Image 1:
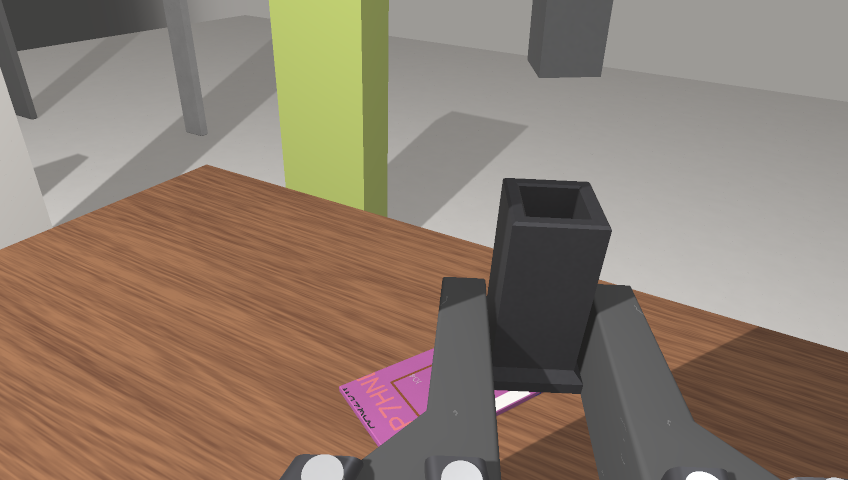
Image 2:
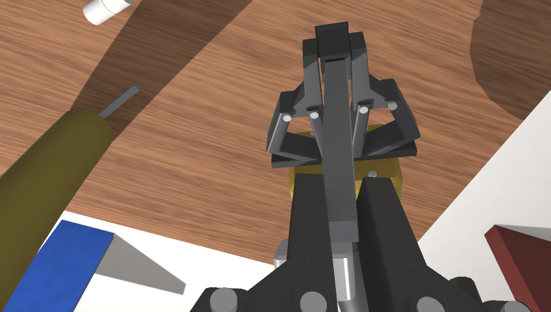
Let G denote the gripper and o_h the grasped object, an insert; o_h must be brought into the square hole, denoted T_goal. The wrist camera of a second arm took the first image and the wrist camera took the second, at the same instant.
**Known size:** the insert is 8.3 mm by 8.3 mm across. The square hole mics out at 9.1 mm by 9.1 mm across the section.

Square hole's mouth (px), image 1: (554, 200)
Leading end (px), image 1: (562, 67)
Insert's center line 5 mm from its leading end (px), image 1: (567, 30)
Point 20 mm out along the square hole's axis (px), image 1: (581, 60)
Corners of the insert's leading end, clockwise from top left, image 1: (527, 59), (584, 58), (600, 76), (538, 78)
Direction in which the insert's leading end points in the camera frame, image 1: [0.01, 0.83, 0.56]
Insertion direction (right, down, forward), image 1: [-0.04, 0.83, 0.56]
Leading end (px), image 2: (336, 70)
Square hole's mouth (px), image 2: (336, 68)
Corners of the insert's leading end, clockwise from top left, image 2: (324, 62), (346, 59), (348, 78), (327, 81)
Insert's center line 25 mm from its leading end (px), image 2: (337, 105)
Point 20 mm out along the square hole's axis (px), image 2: (339, 91)
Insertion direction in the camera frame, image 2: [0.06, -0.66, 0.75]
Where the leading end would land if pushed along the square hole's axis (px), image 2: (334, 52)
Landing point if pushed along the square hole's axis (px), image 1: (543, 175)
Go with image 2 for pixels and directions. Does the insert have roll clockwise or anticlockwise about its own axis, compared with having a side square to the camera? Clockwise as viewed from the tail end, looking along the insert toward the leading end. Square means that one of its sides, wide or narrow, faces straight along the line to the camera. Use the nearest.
Anticlockwise
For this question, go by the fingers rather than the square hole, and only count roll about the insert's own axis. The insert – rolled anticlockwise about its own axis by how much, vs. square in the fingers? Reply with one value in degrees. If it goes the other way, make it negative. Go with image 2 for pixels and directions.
16
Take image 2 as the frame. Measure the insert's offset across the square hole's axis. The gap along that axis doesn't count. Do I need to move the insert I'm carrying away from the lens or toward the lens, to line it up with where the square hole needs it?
I need to move it away from the lens.
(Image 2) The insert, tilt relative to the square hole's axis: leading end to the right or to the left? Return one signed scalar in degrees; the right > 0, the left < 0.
3
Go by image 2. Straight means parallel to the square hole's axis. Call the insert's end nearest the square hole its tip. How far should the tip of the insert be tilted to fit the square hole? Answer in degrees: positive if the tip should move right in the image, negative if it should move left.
-3°
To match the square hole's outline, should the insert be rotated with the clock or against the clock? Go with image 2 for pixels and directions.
with
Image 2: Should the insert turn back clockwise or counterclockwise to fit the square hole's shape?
clockwise
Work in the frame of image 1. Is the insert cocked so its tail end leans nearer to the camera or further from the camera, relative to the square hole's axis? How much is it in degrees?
Nearer, 1°
